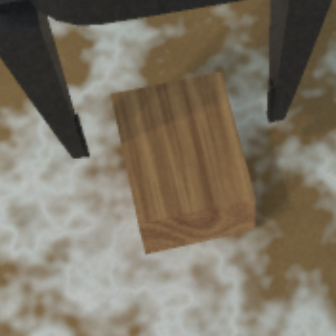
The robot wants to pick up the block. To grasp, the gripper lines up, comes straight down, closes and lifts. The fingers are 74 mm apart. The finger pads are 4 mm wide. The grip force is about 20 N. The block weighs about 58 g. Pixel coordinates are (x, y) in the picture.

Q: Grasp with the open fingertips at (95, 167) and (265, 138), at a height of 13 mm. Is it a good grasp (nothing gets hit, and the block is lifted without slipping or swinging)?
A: Yes
